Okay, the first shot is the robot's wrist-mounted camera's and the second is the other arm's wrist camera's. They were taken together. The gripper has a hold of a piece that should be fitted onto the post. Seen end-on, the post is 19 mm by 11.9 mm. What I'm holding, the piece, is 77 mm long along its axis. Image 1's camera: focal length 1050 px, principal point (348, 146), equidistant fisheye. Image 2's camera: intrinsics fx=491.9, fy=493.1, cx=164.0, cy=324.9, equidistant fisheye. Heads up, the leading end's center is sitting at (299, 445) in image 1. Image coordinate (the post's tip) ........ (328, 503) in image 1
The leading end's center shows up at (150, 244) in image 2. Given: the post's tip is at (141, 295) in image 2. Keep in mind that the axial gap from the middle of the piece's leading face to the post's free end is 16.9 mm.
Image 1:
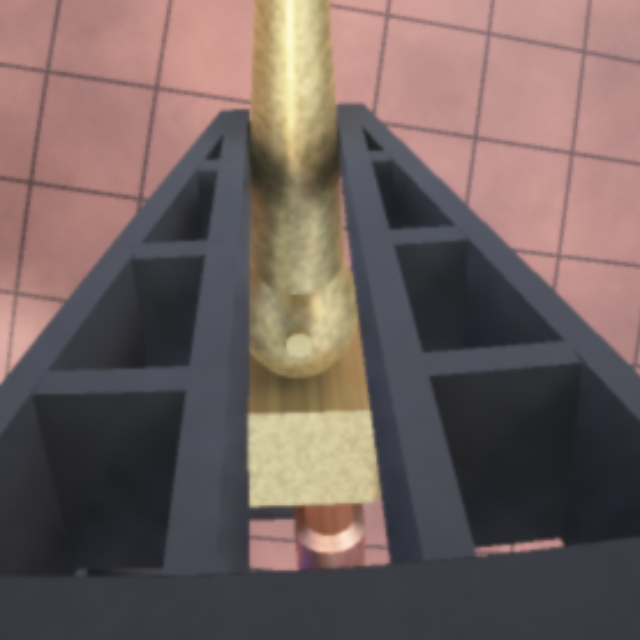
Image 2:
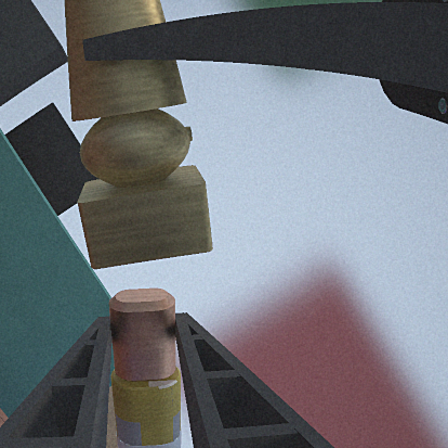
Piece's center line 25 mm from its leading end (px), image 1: (296, 308)
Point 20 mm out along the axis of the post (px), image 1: (324, 417)
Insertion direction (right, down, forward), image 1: [0.02, 0.89, 0.46]
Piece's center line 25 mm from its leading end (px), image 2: (135, 150)
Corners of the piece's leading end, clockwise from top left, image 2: (97, 239), (202, 222), (214, 251), (90, 270)
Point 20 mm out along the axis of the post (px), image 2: (138, 228)
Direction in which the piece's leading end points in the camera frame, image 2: [0.14, 0.86, 0.50]
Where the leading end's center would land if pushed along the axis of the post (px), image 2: (152, 301)
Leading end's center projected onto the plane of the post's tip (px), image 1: (304, 517)
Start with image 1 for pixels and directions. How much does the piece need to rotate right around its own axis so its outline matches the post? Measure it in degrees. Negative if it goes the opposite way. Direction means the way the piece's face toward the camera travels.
0.2
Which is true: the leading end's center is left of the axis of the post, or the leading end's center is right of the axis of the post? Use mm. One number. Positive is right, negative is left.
-4.1
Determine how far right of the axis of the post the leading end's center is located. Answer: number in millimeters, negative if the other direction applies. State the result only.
-4.1
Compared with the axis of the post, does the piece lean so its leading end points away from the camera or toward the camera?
Toward
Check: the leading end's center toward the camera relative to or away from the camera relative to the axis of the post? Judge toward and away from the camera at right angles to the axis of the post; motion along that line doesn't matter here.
Toward
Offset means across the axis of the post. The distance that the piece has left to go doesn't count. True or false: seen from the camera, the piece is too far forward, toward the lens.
True
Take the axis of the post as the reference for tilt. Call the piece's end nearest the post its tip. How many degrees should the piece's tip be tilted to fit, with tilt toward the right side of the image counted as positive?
1.7°
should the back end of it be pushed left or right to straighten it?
left
